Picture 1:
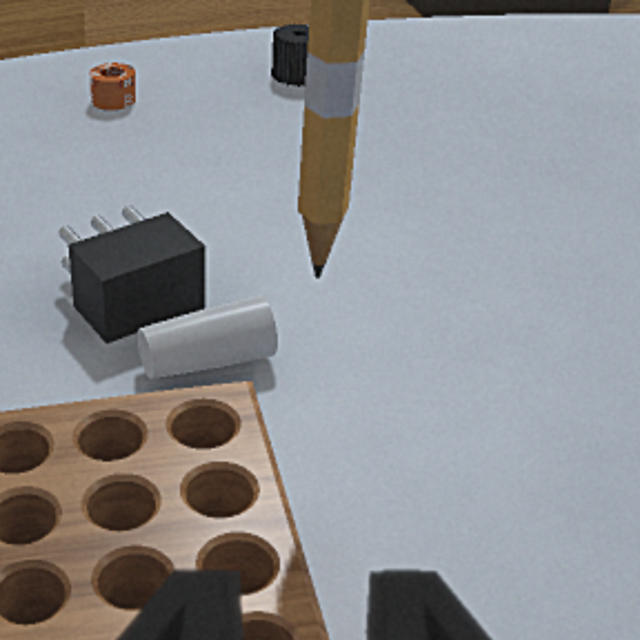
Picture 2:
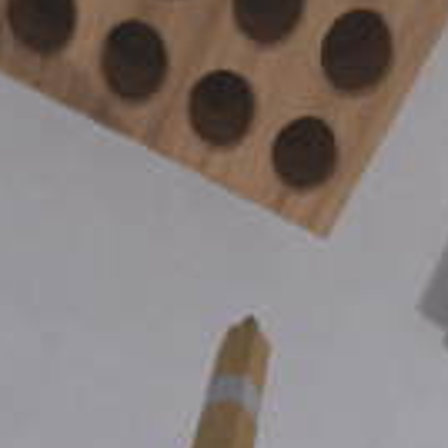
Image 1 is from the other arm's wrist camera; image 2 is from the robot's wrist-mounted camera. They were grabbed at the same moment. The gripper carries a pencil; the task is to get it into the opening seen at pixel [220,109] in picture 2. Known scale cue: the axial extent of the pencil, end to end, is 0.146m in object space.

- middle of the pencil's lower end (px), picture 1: (317, 276)
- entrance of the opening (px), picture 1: (219, 489)
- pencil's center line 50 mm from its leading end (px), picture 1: (333, 81)
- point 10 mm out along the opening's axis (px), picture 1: (219, 456)
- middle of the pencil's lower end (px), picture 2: (251, 317)
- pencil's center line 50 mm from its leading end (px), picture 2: (230, 410)
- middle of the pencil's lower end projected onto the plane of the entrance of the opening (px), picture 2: (250, 252)
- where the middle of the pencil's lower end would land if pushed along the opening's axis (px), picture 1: (307, 414)
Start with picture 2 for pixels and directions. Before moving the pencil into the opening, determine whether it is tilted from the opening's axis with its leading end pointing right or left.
right
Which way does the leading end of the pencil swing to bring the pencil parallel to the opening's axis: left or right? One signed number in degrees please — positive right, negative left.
-5
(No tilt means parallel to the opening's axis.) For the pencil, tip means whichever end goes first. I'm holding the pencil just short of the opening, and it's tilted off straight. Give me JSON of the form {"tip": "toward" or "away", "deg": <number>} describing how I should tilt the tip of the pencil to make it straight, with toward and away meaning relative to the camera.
{"tip": "toward", "deg": 4}
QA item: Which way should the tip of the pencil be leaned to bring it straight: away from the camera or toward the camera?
The tip should be leaned 4° toward the camera.
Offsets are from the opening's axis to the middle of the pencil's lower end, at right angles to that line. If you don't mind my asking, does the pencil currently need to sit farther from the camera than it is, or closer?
closer
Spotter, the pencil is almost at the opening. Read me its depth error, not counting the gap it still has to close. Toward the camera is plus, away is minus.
-31.9 mm
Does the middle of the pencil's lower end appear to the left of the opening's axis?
no
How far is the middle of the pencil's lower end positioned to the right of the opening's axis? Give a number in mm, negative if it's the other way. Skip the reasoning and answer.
7.5
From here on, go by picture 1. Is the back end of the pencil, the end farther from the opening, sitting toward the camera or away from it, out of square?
Toward the camera
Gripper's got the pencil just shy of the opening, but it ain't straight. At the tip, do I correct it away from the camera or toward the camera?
Toward
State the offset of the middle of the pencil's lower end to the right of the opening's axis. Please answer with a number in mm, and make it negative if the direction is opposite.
19.5
